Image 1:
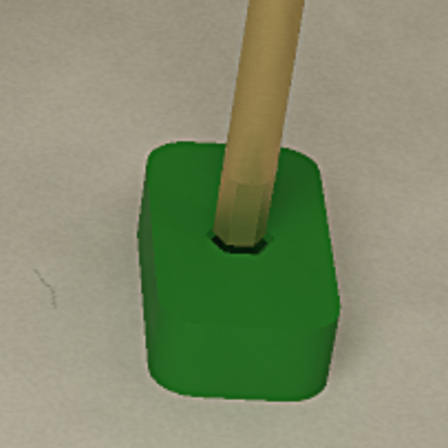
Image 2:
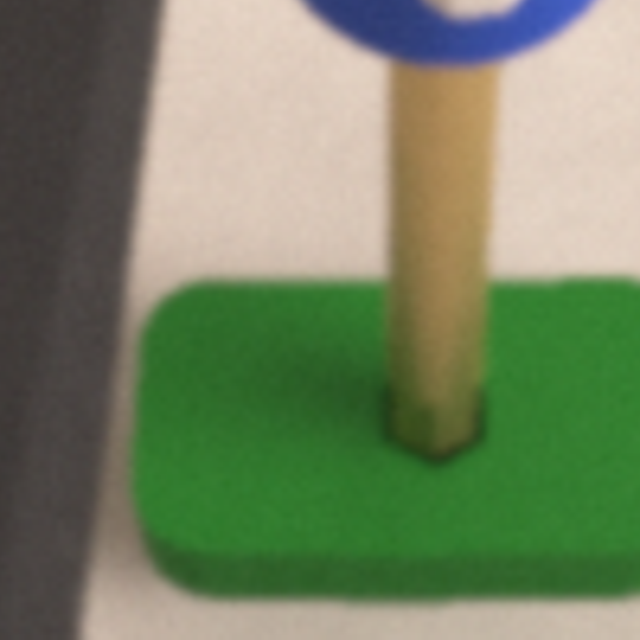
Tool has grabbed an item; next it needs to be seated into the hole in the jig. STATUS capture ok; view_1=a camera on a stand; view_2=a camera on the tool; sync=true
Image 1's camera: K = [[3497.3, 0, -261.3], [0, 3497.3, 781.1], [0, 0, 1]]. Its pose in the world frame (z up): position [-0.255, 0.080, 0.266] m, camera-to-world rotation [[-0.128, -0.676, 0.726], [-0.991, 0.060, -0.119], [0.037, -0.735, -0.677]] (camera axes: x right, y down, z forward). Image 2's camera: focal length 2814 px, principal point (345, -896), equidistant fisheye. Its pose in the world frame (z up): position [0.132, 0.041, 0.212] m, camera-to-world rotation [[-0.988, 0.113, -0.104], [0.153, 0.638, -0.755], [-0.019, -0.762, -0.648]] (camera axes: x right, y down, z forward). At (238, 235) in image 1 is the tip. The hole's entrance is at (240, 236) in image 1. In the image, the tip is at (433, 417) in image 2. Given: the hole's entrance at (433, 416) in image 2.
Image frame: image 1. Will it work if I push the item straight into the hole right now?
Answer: Yes. It's lined up and straight, so guide it straight in.
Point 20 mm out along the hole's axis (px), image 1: (261, 104)
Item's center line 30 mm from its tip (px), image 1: (271, 34)
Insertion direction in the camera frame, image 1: [-0.04, 0.73, 0.68]
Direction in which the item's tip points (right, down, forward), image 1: [-0.04, 0.73, 0.68]
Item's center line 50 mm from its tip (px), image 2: (442, 99)
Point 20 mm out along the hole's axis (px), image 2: (435, 306)
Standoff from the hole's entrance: 0 mm
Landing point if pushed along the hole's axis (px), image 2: (433, 418)
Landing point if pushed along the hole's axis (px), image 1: (238, 236)
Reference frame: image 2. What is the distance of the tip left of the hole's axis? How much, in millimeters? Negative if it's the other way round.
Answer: 0
